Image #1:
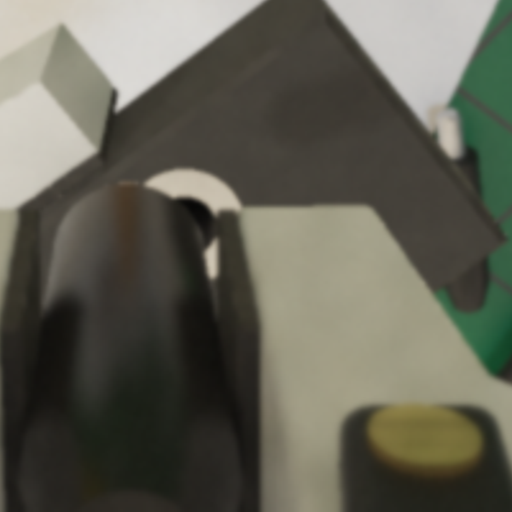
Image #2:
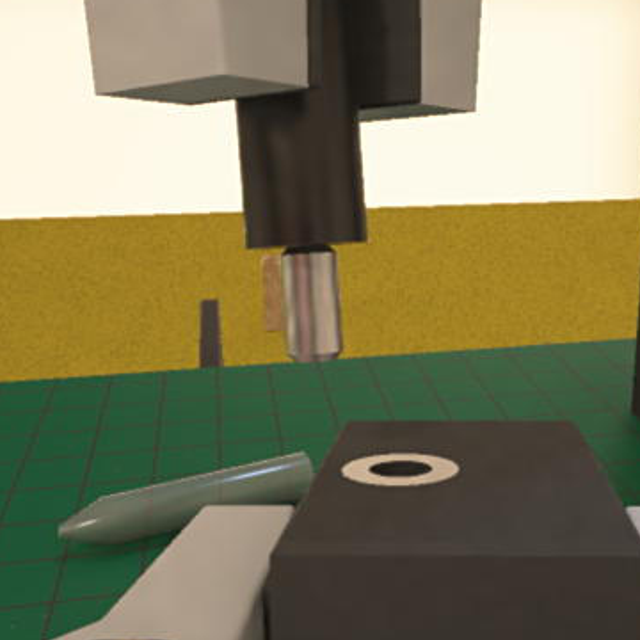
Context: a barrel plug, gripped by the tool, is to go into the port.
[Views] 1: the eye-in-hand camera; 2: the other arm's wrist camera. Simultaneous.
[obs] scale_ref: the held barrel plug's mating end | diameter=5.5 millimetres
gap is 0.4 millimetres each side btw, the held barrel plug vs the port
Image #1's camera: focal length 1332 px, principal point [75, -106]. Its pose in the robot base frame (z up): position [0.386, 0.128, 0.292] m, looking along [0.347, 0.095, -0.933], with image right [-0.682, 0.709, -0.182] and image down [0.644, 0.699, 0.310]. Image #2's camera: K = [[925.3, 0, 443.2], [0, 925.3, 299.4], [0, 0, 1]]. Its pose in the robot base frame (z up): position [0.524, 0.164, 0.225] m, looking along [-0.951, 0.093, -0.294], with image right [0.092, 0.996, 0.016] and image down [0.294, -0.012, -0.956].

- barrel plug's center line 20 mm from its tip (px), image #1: [129, 304]
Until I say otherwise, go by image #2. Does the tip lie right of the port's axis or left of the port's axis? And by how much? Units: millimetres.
left, 8.0 mm
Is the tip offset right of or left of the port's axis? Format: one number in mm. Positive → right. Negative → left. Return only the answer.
-8.0
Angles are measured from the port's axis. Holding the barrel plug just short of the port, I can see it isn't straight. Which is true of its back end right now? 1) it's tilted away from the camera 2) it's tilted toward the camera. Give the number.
1
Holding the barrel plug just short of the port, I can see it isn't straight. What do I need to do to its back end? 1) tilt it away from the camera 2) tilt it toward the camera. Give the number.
2
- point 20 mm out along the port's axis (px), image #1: [196, 332]
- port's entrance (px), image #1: [184, 227]
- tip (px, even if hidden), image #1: [128, 210]
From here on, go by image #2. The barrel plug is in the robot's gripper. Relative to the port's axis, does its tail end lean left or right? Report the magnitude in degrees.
left, 3 degrees
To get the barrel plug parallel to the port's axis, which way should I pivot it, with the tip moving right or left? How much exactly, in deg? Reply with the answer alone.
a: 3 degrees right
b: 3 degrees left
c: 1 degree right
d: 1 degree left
b
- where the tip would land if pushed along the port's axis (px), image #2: [317, 469]
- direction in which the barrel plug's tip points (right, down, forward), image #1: [0.04, -0.09, 1.00]
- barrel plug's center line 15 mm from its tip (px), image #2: [304, 203]
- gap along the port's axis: 10.7 mm
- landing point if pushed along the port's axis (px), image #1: [128, 164]
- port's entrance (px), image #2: [400, 469]
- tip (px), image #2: [315, 360]
